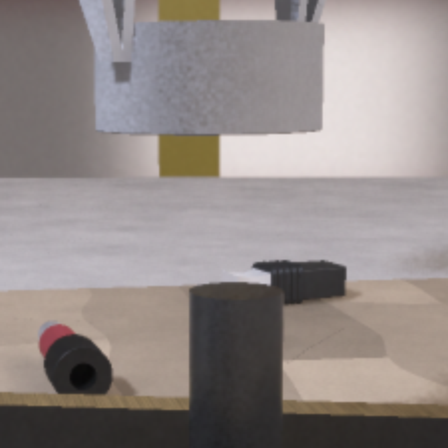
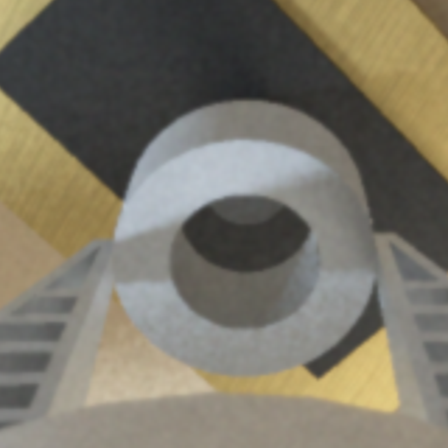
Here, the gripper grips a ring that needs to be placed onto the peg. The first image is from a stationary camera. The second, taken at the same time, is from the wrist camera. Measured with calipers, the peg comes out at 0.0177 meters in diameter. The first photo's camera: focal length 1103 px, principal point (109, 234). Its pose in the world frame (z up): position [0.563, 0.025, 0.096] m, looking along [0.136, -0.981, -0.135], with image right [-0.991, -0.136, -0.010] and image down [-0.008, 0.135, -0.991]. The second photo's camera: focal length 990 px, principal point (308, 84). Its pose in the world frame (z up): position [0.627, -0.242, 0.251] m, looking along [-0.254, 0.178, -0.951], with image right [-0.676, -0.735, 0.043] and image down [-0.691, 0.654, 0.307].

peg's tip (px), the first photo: (236, 290)
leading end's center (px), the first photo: (208, 130)
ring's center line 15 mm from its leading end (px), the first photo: (208, 50)
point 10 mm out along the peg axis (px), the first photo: (236, 237)
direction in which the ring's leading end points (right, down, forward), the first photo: [0.01, 0.99, 0.14]
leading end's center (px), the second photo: (246, 211)
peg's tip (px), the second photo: (247, 186)
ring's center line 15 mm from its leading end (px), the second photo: (245, 250)
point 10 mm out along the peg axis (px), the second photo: (246, 206)
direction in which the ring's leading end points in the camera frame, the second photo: [-0.04, -0.31, 0.95]
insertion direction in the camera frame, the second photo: [-0.04, -0.31, 0.95]
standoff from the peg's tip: 29.8 mm
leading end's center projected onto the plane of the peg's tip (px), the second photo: (249, 151)
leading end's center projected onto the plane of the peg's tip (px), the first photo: (207, 284)

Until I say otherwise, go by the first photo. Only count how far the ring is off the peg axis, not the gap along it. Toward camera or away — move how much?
6.2 mm toward the camera.

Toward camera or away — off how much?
6.2 mm away from the camera.

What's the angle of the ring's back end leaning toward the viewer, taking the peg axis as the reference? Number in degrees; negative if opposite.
0

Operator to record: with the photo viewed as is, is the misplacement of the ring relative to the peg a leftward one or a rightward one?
Leftward

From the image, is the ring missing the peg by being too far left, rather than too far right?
Yes
